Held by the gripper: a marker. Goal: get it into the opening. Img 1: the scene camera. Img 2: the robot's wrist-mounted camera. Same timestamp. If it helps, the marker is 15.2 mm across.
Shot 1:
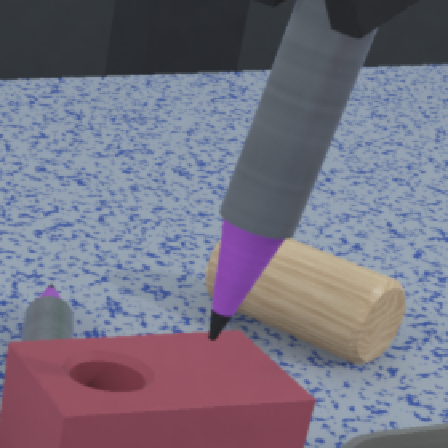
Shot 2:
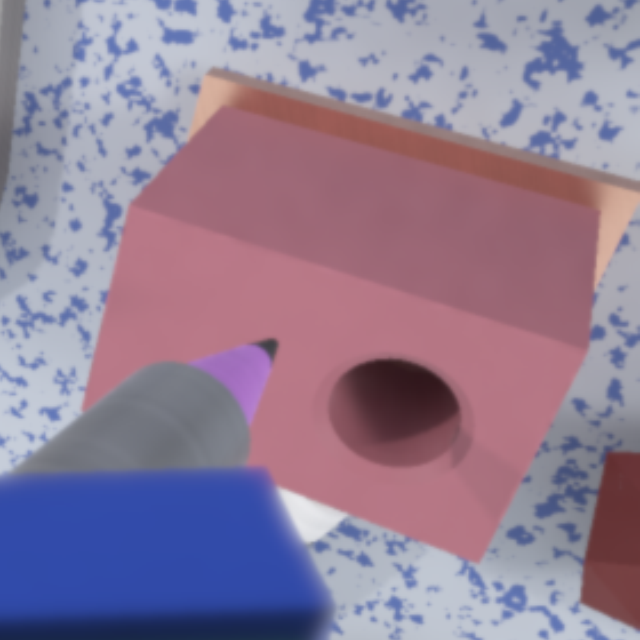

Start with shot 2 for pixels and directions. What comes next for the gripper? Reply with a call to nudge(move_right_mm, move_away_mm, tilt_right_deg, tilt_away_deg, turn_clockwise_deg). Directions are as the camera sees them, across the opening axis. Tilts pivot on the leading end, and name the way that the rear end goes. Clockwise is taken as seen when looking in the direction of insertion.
nudge(16.3, 11.3, 9, 3, 0)
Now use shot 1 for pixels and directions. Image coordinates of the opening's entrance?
(108, 370)
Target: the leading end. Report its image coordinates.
(211, 339)
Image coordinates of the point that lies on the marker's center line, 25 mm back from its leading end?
(254, 227)
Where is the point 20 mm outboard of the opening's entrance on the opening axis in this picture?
(122, 284)
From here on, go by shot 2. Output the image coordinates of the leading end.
(272, 343)
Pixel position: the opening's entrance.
(390, 420)
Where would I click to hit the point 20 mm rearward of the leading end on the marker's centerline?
(203, 407)
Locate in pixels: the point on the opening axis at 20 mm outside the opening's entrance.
(362, 505)
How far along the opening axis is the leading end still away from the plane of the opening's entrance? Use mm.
12.3 mm
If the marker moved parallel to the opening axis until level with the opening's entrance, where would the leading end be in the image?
(295, 301)
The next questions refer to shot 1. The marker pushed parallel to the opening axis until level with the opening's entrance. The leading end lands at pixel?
(201, 392)
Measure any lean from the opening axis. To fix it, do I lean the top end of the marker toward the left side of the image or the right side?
Left side
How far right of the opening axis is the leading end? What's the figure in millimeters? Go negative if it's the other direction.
19.7
